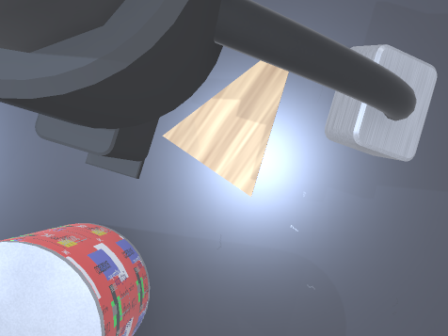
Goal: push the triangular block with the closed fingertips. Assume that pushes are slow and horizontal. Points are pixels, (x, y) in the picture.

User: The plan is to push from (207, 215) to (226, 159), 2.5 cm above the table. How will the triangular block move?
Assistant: It slides along with almost no turn.

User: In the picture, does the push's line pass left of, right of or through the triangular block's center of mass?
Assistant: Through it

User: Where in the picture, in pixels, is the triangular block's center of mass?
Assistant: (239, 123)

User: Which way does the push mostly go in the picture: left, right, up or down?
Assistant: up
